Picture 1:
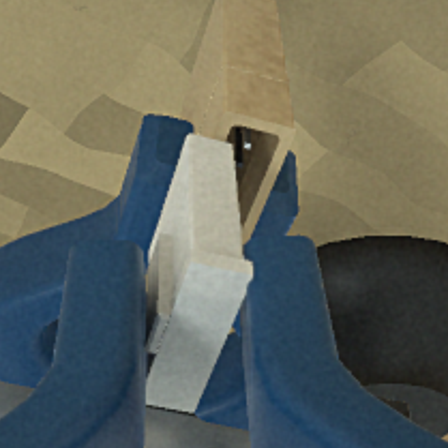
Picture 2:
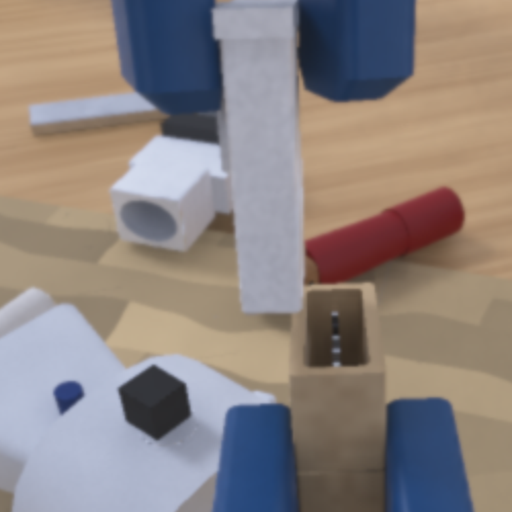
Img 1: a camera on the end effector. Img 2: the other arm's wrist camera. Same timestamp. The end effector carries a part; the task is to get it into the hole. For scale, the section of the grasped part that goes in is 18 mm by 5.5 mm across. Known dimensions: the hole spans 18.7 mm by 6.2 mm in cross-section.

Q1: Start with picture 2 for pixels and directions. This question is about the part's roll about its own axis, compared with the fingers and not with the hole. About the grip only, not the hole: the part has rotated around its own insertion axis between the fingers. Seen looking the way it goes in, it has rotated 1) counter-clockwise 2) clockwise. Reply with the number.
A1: 2
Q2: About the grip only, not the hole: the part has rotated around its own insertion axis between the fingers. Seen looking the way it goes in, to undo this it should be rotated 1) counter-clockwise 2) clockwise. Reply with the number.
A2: 1
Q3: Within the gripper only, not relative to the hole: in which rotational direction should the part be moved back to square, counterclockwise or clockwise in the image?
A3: Counterclockwise
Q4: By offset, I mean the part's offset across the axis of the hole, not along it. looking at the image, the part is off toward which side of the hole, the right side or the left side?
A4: the left side
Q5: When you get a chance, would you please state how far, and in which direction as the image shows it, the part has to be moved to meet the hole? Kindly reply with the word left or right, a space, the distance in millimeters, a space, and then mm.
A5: right 5.8 mm
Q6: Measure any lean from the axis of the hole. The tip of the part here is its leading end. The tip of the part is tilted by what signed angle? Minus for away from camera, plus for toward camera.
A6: +2°
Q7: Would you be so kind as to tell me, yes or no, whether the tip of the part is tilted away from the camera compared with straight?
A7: No
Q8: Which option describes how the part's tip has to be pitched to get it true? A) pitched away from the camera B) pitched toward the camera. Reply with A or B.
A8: A
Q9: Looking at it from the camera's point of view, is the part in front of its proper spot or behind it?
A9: behind
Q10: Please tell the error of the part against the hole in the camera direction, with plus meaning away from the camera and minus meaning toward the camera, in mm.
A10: +0.7 mm
